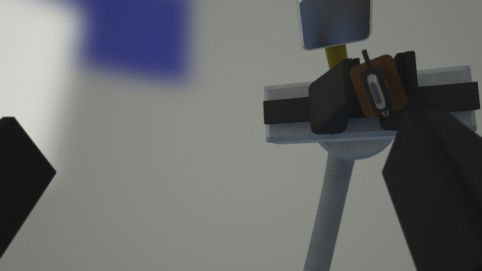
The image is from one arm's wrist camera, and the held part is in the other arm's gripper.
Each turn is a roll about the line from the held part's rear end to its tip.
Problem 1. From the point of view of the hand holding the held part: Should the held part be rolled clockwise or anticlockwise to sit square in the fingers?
Anticlockwise
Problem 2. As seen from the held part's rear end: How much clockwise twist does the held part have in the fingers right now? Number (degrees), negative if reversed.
16
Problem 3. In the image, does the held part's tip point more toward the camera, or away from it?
Toward
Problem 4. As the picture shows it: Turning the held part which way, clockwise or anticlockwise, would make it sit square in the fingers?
Clockwise
